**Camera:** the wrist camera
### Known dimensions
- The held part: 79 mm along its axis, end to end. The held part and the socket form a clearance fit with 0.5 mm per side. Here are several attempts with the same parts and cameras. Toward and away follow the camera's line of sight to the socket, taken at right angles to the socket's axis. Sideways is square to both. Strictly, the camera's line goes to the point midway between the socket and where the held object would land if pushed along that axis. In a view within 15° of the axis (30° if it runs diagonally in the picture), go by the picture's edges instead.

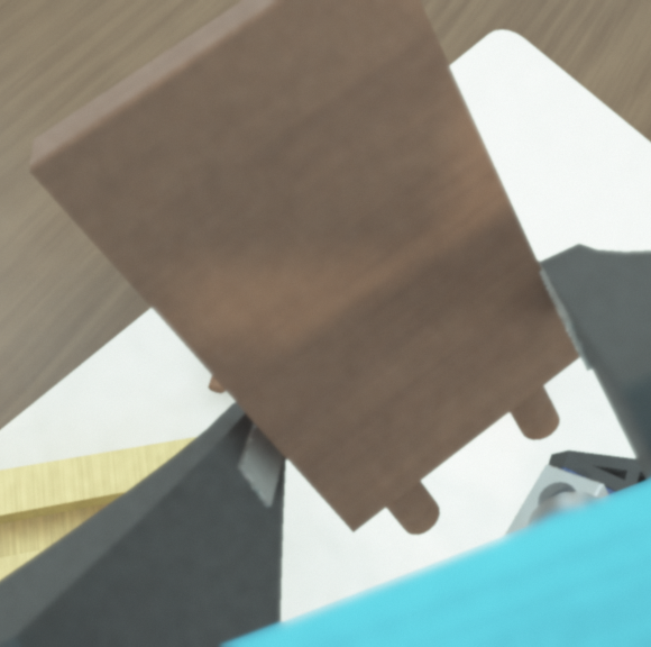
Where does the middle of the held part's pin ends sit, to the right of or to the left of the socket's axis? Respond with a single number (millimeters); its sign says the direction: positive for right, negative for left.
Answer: 2.1
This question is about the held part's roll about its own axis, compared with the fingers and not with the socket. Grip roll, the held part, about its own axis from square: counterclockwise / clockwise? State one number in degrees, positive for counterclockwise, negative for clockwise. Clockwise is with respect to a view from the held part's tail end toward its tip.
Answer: 20.6
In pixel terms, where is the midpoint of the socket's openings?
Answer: (526,554)
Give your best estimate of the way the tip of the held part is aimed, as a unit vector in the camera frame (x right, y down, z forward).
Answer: [0.45, 0.70, 0.55]

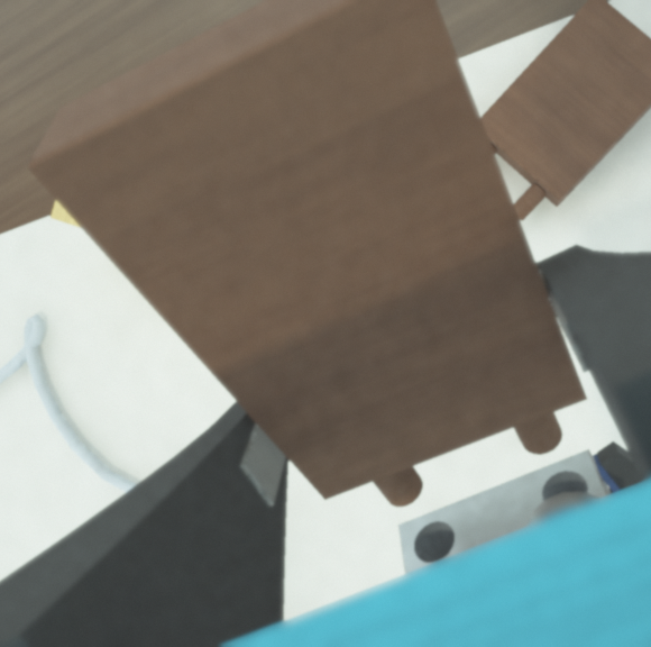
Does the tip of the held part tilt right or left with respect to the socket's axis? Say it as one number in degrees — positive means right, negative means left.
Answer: -2.1
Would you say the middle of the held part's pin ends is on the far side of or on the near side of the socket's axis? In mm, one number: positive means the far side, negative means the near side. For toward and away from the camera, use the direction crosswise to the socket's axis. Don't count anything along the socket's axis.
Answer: 2.7
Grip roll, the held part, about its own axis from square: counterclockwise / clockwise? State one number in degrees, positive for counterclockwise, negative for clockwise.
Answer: 0.0
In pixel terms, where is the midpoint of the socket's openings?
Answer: (498,516)
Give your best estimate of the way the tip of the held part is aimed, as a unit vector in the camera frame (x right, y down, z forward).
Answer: [0.40, 0.67, 0.63]

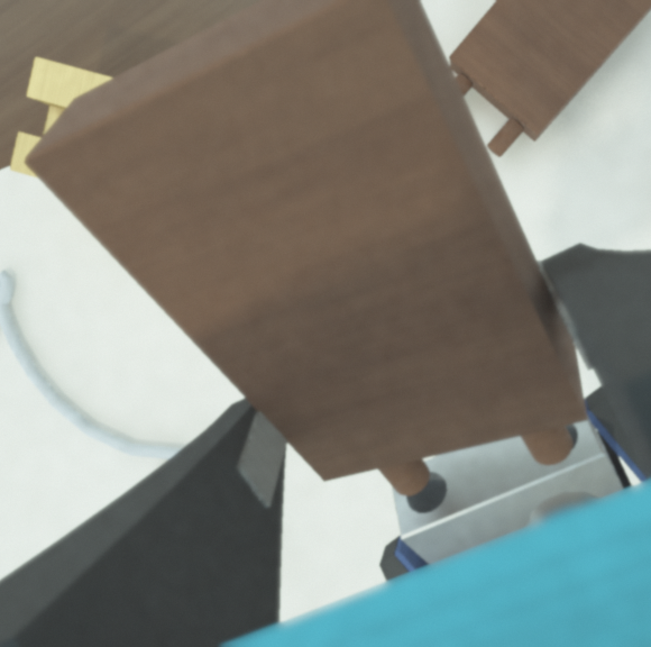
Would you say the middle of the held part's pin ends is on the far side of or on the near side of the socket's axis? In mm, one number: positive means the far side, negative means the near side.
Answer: -3.0
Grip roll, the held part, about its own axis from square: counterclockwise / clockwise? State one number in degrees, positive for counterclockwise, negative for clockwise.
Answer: -11.8
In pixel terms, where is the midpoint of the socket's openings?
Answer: (489,465)
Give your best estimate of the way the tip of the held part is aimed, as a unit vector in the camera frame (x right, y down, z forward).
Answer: [0.44, 0.67, 0.60]

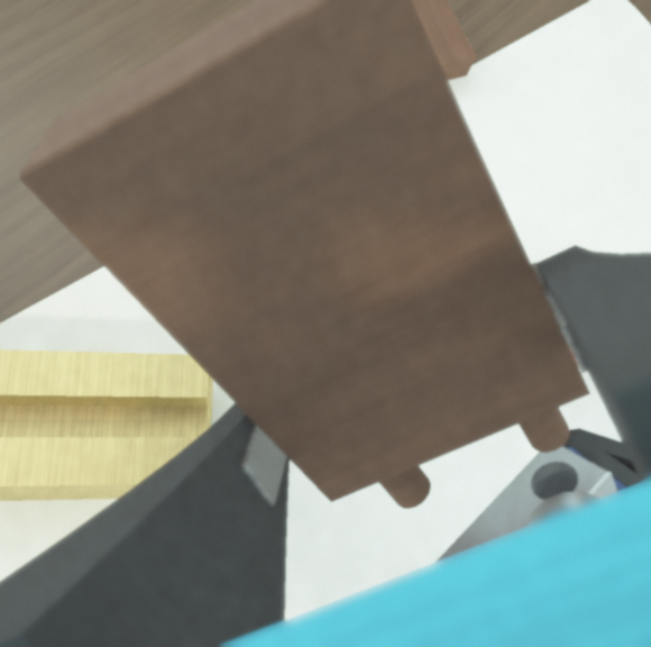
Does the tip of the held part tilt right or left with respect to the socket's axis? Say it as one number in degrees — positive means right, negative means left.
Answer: 4.7
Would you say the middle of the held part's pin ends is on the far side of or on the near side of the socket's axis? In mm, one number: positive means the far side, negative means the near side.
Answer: 9.7
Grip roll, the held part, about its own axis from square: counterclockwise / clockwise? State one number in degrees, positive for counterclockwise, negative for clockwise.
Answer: 0.0
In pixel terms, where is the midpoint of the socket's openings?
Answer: (505,534)
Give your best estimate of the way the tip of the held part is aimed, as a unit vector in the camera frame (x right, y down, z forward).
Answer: [0.44, 0.67, 0.60]

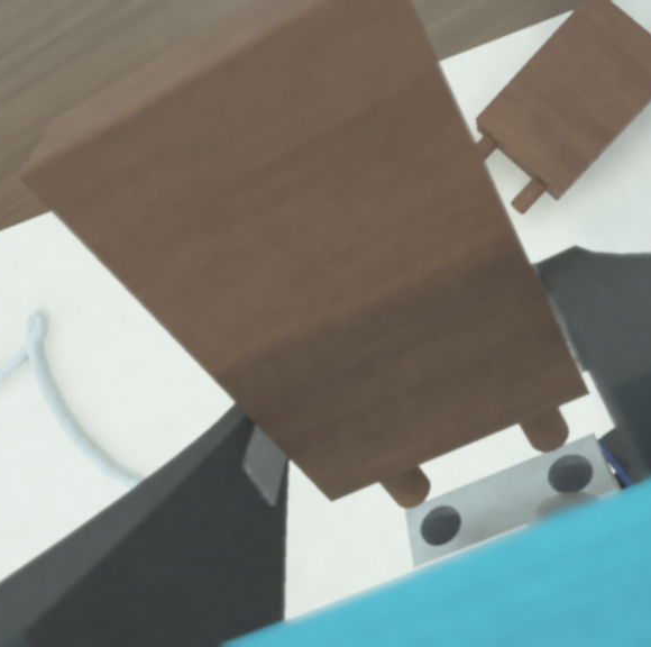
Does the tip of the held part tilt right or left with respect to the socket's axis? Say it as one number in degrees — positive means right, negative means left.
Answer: 0.0
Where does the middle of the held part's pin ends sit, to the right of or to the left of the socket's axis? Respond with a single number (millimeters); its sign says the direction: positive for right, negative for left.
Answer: 0.0
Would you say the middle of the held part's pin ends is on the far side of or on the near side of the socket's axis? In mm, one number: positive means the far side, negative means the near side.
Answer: 0.0
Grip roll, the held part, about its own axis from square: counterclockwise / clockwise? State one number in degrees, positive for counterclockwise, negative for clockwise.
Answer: 0.0
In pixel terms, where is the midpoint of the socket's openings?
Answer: (504,499)
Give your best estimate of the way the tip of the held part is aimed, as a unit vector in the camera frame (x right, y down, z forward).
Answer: [0.44, 0.67, 0.60]

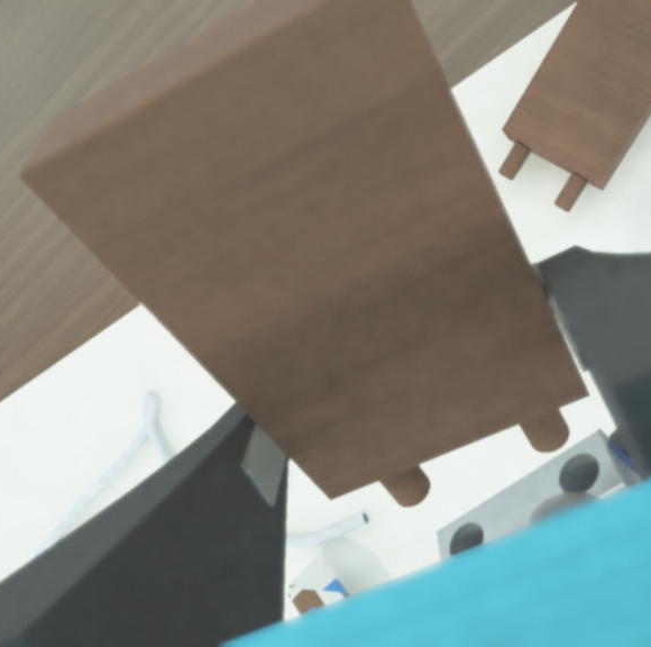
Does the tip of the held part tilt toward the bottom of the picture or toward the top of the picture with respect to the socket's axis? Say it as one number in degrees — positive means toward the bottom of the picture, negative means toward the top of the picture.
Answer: 11.2
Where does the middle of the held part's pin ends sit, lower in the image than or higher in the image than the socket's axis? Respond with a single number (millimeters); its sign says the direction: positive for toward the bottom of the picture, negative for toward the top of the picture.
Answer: -1.7
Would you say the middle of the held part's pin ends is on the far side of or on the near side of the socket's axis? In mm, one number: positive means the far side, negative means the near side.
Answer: -1.1
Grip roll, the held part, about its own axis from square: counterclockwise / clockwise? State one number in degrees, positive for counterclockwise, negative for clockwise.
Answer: -0.9
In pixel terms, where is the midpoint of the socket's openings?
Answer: (520,509)
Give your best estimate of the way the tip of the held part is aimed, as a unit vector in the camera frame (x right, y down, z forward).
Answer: [0.44, 0.67, 0.60]

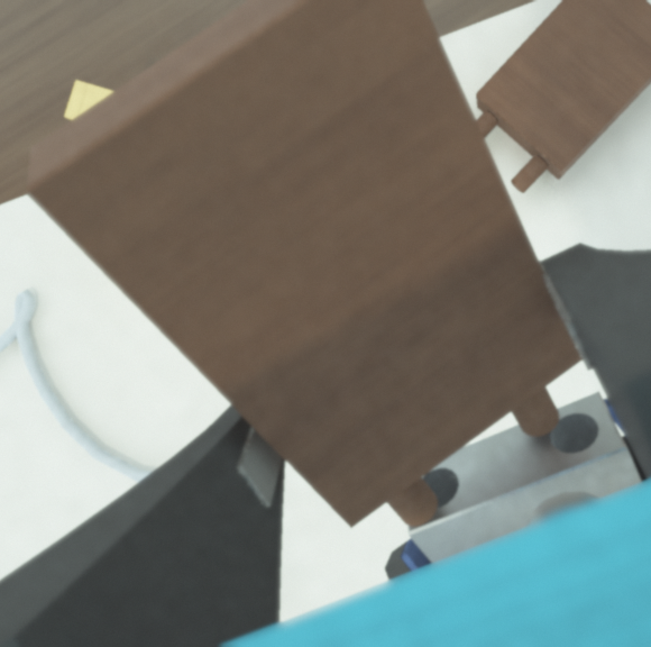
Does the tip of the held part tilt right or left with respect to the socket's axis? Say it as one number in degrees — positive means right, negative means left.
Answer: 0.5
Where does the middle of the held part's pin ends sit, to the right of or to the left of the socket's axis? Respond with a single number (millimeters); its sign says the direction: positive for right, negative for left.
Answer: -3.8
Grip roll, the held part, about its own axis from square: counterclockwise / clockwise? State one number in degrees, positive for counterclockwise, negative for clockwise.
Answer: 17.4
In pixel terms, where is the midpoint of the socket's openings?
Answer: (504,460)
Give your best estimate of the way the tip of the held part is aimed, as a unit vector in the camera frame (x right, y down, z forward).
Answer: [0.44, 0.67, 0.60]

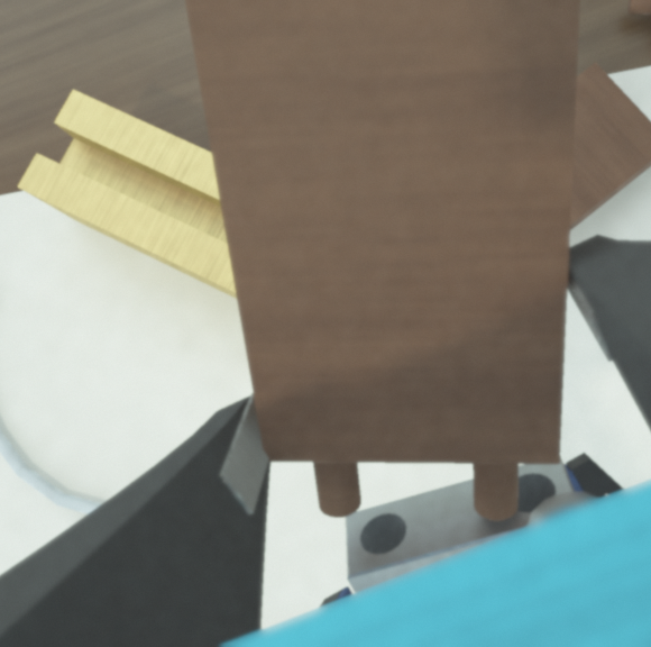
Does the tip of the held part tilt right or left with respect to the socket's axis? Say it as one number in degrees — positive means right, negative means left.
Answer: -15.4
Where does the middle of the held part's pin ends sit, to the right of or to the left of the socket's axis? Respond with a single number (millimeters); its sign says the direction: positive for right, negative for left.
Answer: -5.5
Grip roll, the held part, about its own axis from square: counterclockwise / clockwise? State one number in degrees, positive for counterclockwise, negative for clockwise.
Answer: -5.8
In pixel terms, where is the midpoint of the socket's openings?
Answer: (456,513)
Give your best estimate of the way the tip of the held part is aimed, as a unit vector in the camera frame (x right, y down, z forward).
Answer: [0.06, 0.90, 0.43]
